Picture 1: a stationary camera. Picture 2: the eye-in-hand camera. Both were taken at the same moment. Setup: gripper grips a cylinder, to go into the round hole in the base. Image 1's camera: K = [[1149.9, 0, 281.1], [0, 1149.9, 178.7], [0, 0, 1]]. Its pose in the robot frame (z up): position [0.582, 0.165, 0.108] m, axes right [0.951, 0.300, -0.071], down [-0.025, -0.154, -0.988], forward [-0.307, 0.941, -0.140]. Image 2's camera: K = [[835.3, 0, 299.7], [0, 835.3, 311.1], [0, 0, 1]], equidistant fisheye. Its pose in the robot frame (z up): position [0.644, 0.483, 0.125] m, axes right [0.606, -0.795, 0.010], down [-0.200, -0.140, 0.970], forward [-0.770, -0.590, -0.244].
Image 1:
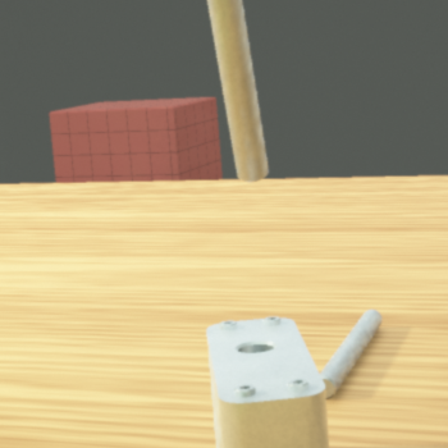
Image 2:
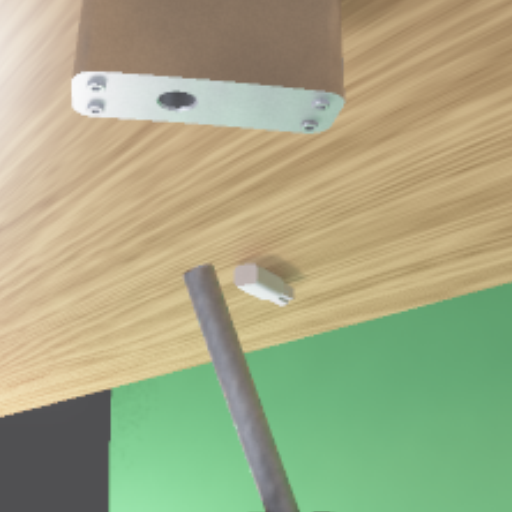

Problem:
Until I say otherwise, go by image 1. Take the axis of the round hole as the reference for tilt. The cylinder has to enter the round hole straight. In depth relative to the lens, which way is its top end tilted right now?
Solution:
Toward the lens

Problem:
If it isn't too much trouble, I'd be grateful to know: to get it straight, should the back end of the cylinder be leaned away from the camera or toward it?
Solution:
Away

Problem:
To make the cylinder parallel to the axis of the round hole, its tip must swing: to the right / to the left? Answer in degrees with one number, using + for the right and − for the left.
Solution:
-4.5

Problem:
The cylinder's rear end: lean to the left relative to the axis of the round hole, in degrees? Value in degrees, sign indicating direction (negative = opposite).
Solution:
4.5

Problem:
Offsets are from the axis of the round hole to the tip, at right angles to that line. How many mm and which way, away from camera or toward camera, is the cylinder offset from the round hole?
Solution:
5.5 mm toward the camera.

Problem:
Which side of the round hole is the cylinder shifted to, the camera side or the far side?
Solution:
The camera side, 5.5 mm.

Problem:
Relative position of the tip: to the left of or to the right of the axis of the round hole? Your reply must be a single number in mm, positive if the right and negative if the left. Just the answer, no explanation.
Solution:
2.3

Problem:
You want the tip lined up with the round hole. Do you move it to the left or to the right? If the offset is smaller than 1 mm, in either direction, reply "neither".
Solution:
left
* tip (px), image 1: (253, 175)
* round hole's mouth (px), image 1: (255, 346)
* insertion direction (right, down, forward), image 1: [0.07, 0.99, 0.14]
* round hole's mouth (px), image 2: (177, 101)
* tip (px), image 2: (197, 268)
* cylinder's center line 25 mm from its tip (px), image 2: (236, 381)
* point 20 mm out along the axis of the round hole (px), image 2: (173, 182)
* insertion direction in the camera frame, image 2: [-0.01, -0.97, 0.24]
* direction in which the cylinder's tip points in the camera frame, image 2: [-0.33, -0.94, 0.05]
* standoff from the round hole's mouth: 40.0 mm
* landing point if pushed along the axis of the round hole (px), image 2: (202, 99)
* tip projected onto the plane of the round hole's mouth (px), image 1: (266, 353)

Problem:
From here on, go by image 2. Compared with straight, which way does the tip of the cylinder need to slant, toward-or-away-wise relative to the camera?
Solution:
Away from the camera

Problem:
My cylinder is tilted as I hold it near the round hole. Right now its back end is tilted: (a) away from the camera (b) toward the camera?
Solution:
a

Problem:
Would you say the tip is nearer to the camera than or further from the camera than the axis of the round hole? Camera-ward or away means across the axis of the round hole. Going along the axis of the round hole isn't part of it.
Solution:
nearer

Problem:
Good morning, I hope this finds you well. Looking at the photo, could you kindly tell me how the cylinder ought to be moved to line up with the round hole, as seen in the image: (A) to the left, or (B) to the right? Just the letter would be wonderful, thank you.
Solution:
A
